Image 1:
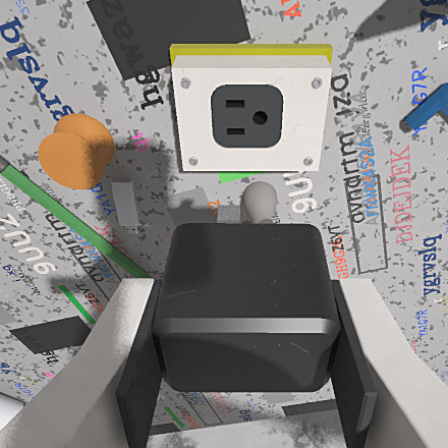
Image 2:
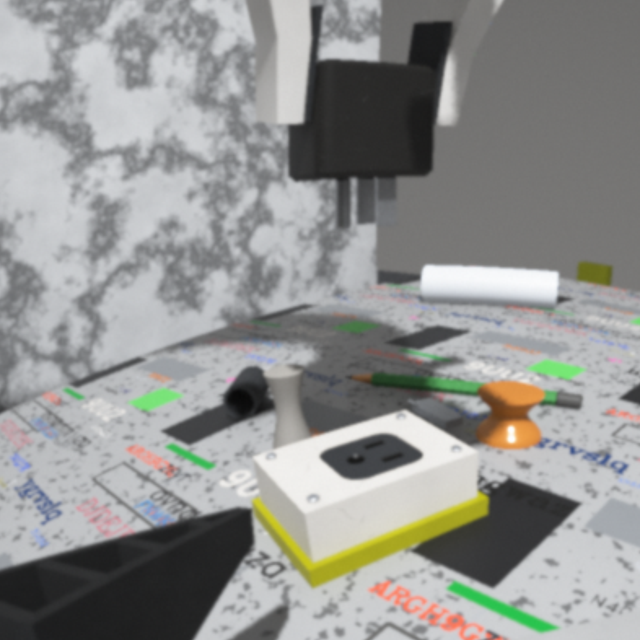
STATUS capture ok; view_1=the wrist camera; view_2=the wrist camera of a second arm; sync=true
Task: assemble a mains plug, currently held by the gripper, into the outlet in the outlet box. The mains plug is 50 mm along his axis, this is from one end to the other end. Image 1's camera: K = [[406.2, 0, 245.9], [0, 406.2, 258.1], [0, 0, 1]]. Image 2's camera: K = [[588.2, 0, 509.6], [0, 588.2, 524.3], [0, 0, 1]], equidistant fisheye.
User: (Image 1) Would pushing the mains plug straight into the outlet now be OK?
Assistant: Yes. It's lined up and straight, so guide it straight in.
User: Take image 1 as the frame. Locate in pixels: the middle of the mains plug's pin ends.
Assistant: (246, 223)
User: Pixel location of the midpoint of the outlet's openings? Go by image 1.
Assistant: (246, 118)
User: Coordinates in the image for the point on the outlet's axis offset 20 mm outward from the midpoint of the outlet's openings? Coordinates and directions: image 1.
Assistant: (247, 138)
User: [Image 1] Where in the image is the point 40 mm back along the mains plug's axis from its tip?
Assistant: (246, 328)
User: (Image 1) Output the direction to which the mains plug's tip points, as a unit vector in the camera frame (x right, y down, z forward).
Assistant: [0.00, -0.67, 0.74]
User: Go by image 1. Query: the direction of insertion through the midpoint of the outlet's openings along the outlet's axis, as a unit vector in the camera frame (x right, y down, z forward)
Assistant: [0.00, -0.67, 0.74]
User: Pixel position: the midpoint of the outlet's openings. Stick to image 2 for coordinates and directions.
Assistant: (370, 454)
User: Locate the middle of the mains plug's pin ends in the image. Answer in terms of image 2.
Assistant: (360, 226)
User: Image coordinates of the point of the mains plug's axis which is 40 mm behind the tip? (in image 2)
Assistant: (361, 98)
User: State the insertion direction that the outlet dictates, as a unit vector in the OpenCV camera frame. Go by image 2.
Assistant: [-0.05, 0.83, 0.55]
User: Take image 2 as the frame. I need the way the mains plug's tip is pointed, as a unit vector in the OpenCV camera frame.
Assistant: [-0.05, 0.83, 0.55]
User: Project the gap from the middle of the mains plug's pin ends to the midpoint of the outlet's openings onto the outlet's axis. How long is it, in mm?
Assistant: 78 mm
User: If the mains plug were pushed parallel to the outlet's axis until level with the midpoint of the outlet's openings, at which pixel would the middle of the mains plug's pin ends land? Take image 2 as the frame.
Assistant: (370, 454)
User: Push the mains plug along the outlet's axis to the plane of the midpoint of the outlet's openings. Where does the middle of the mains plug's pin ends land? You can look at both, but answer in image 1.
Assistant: (246, 118)
